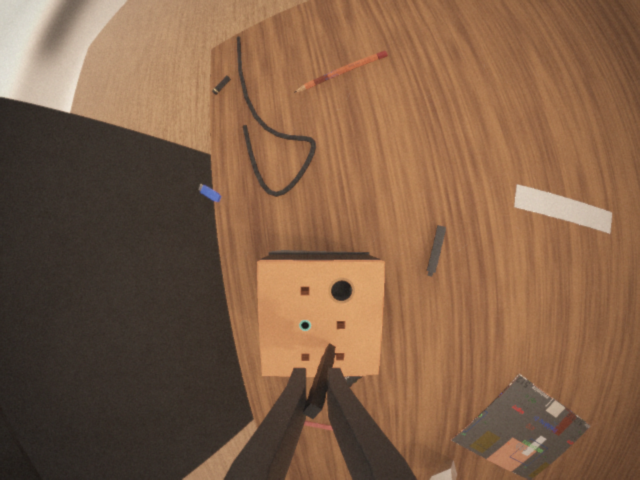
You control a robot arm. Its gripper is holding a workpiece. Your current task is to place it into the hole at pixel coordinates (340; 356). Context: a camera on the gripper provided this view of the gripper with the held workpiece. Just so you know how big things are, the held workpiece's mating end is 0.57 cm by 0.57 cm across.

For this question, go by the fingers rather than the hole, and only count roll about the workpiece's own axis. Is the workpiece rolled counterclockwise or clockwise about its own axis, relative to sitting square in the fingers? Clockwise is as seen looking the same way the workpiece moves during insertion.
Clockwise

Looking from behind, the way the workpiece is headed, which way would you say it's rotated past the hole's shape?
Clockwise.

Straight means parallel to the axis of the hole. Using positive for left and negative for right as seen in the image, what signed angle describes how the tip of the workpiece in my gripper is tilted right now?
-10°

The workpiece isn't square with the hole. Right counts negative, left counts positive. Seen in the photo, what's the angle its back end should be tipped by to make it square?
-10°

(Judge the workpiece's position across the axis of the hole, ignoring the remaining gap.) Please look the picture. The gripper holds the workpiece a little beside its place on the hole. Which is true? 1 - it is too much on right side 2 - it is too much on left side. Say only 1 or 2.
2

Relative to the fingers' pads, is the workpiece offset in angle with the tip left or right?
Right

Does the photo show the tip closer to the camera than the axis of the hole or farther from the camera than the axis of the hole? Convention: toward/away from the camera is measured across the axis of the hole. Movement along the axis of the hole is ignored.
Closer

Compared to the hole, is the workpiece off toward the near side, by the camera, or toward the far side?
Toward the near side, 11.5 mm.

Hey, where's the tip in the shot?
x=330, y=347

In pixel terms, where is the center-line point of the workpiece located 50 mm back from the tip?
x=320, y=382

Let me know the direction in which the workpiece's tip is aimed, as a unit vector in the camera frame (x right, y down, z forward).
[0.17, -0.01, 0.99]

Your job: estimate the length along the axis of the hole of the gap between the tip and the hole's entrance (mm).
4.7 mm

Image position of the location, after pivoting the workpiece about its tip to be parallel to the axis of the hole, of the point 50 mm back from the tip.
x=336, y=382

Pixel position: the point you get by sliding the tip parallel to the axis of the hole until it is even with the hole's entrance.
x=330, y=345
